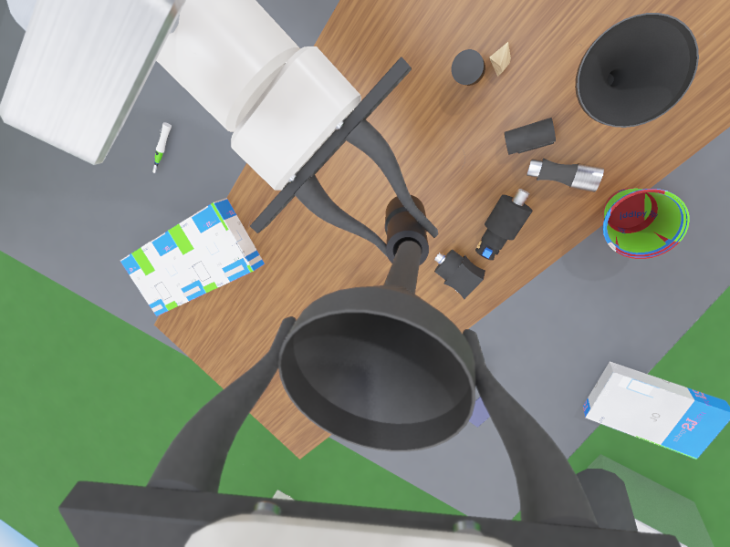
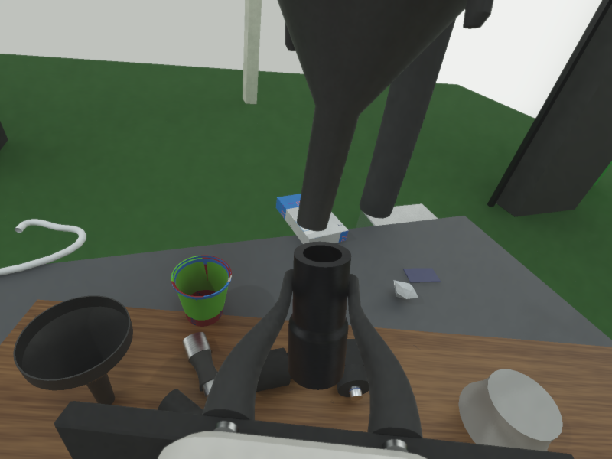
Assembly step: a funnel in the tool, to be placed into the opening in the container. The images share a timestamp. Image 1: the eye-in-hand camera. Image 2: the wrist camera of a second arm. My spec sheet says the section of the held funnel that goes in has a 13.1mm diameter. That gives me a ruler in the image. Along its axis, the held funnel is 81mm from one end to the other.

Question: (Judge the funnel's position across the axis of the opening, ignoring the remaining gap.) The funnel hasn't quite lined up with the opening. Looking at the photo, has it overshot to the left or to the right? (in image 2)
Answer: It has overshot to the left.

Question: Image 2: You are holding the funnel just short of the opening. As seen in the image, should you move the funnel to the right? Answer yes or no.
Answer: Yes

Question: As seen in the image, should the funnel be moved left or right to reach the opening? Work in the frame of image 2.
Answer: Right

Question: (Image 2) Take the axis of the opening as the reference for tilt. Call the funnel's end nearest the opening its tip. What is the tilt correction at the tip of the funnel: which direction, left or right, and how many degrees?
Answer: Right, 9°

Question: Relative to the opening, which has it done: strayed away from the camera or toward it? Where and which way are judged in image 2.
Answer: toward

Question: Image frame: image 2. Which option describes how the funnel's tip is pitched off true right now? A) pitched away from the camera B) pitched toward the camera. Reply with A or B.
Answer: A
